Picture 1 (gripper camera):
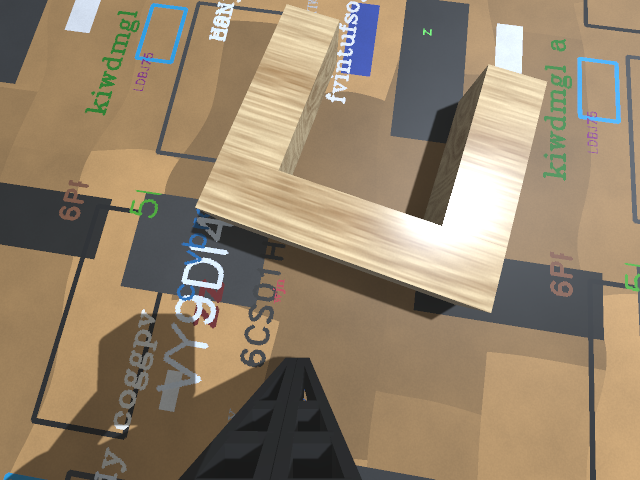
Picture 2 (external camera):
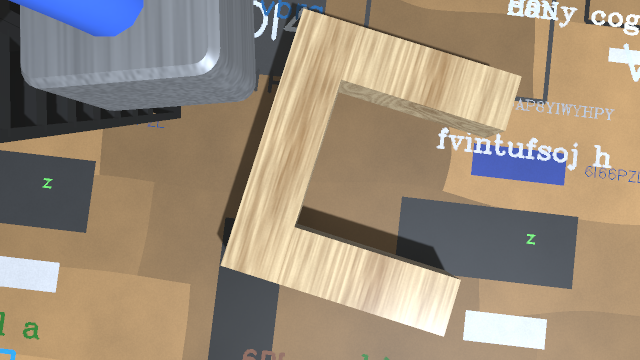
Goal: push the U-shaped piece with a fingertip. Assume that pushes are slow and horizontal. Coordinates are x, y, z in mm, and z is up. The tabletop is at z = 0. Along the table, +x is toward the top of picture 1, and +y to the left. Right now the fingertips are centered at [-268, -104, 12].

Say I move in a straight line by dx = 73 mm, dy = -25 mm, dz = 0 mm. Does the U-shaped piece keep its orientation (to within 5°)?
Yes
